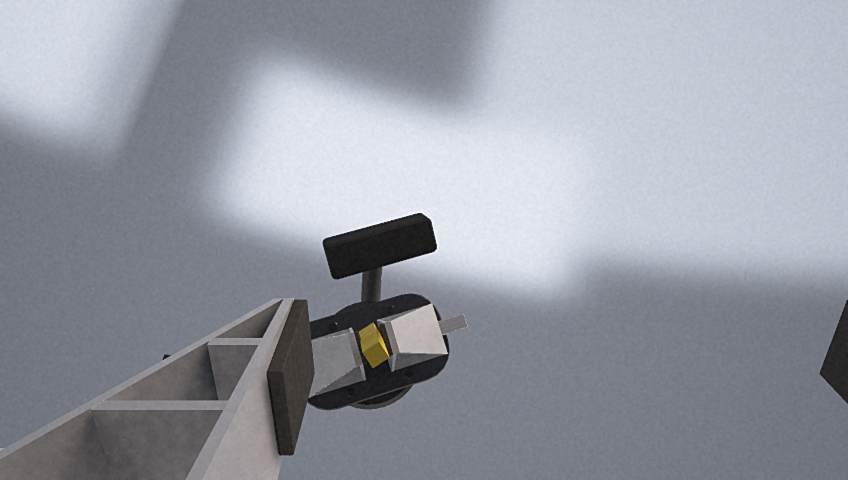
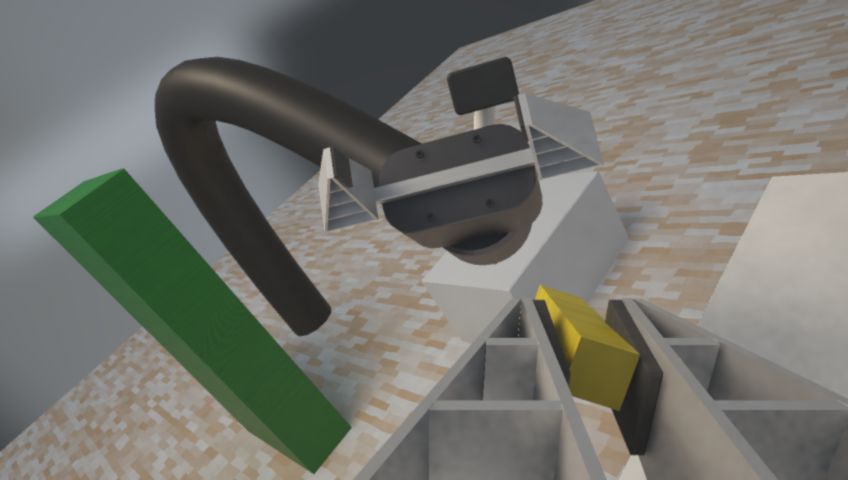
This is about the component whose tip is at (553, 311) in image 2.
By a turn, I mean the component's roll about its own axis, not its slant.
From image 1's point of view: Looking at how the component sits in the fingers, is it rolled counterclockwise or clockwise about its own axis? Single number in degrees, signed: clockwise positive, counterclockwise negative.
-17
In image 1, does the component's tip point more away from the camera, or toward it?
toward
